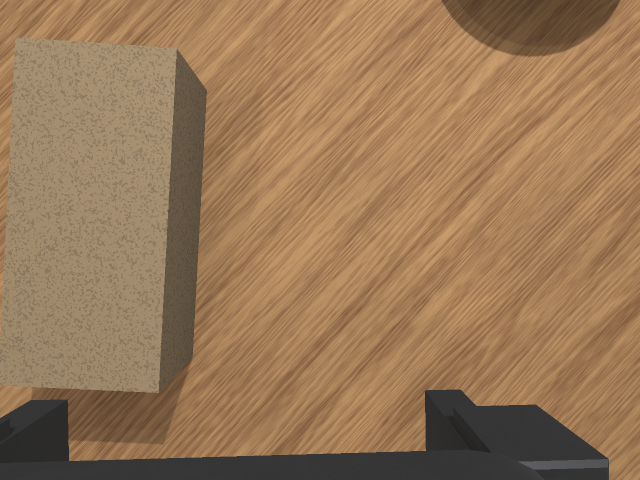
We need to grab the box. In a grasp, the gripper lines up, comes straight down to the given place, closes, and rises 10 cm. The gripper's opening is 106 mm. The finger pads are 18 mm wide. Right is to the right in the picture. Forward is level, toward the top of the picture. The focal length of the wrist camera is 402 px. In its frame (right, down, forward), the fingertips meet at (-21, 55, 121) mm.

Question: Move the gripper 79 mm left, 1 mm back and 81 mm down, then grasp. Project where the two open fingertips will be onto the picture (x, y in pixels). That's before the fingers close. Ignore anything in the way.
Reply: (6, 353) and (222, 348)

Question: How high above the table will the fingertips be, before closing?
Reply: 38 mm

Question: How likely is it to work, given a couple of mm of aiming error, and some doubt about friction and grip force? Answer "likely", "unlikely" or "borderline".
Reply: likely
